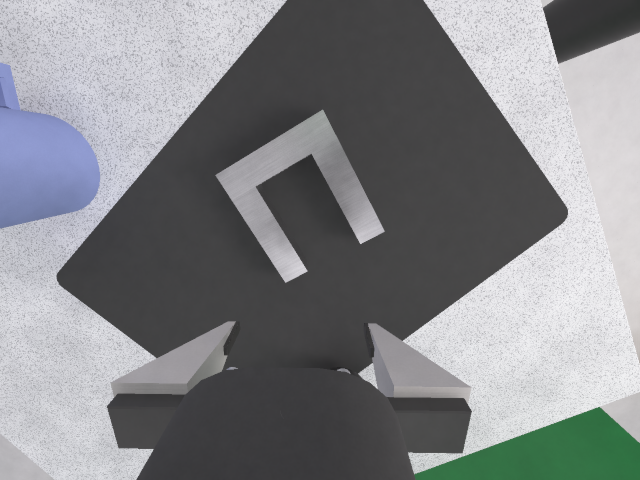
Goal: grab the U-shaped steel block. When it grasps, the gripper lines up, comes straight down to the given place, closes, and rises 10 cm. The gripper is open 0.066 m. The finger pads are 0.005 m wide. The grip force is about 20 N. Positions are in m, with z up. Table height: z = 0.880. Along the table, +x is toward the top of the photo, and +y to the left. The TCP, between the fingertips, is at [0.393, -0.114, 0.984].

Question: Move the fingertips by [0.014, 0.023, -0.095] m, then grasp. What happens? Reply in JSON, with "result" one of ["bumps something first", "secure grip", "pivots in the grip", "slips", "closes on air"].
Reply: {"result": "pivots in the grip"}

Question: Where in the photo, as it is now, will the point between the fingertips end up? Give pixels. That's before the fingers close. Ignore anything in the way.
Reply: [282, 245]

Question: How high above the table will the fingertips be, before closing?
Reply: 0.009 m

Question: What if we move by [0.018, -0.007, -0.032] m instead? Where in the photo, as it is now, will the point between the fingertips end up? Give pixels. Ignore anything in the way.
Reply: [315, 271]

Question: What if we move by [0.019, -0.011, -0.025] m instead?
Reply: [322, 274]

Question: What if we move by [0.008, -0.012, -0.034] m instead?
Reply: [324, 284]

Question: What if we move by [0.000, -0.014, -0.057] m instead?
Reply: [326, 280]

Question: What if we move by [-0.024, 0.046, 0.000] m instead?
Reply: [221, 362]

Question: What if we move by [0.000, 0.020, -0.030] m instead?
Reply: [273, 298]

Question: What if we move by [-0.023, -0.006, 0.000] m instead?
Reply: [314, 361]

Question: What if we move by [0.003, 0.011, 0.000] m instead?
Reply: [280, 320]
